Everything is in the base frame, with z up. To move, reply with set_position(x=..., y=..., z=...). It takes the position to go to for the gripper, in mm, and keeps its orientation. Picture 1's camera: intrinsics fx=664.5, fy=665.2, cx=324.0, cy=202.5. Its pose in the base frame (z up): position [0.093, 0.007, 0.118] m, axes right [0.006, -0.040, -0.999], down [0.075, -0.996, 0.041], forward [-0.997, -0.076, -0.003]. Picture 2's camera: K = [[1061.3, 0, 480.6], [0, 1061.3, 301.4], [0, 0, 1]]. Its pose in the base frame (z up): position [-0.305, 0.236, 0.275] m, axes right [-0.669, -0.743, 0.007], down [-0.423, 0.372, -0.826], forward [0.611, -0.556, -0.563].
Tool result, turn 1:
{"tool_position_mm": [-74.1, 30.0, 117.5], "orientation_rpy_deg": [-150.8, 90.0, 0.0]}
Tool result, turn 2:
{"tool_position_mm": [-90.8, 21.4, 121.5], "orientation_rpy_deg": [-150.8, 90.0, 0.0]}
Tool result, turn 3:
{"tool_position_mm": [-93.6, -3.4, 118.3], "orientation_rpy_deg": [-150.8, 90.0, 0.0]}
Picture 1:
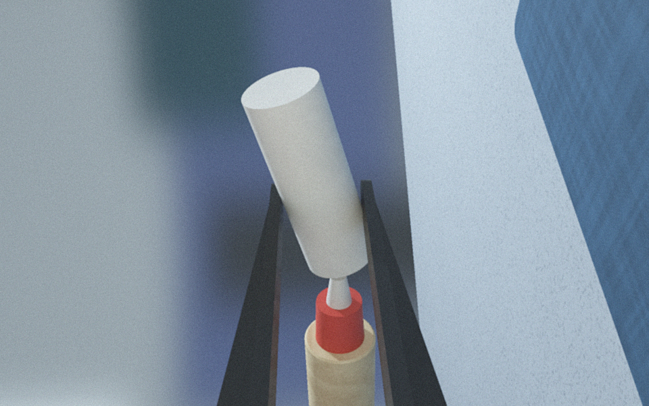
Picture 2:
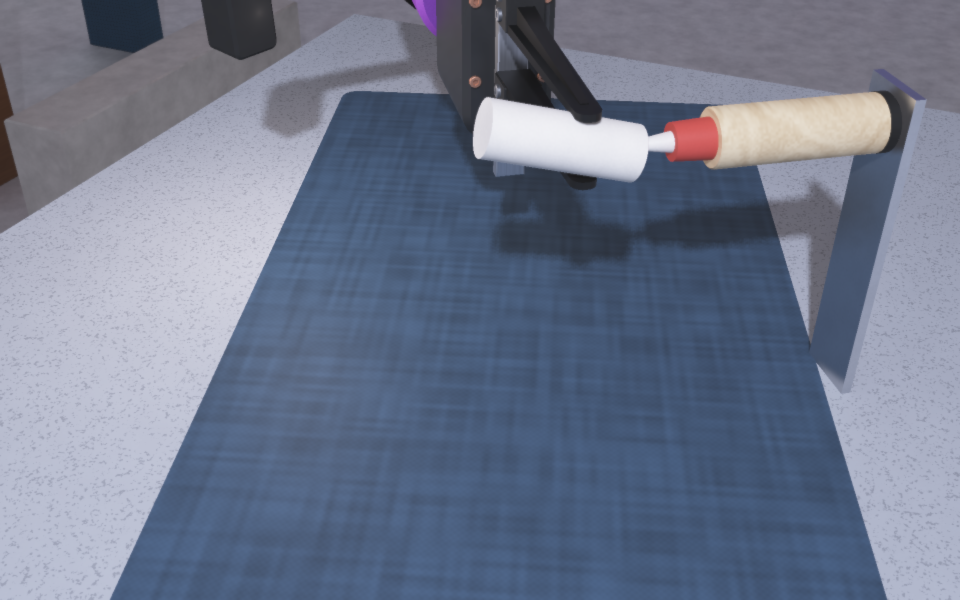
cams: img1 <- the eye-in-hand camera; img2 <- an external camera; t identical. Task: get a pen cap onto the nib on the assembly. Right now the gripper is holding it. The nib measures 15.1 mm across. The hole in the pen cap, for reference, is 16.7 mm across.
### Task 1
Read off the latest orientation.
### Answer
[-150.8, 90.0, 0.0]
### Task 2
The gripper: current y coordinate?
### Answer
-3.4 mm
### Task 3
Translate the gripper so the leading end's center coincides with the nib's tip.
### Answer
set_position(x=-92.5, y=-9.3, z=119.4)
